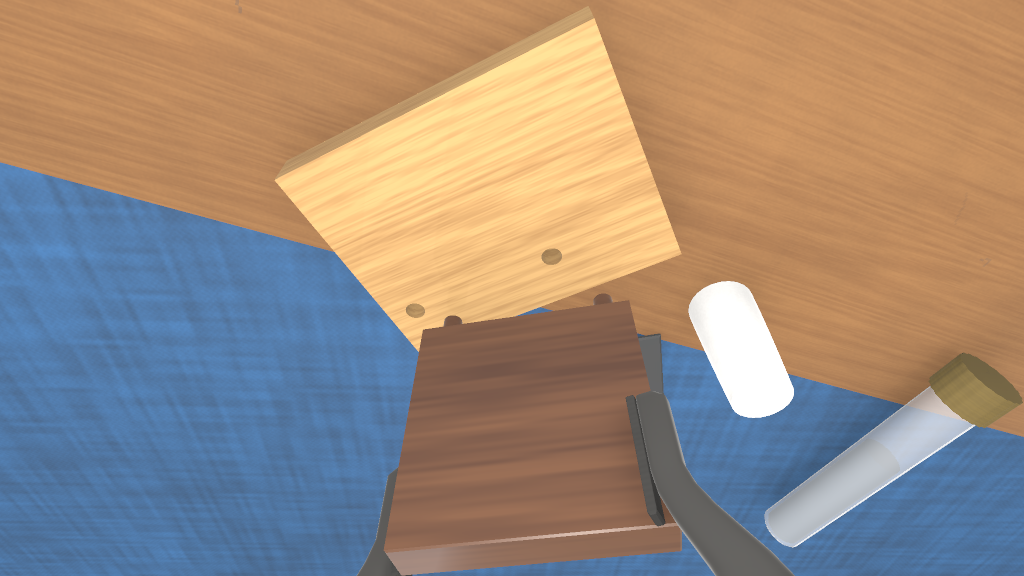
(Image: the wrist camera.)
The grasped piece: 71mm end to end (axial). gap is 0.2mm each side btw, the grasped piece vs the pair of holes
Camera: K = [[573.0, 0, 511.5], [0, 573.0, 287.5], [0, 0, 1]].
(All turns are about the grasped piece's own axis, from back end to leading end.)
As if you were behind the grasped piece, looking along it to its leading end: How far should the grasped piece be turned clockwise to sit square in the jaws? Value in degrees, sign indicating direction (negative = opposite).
-15.5
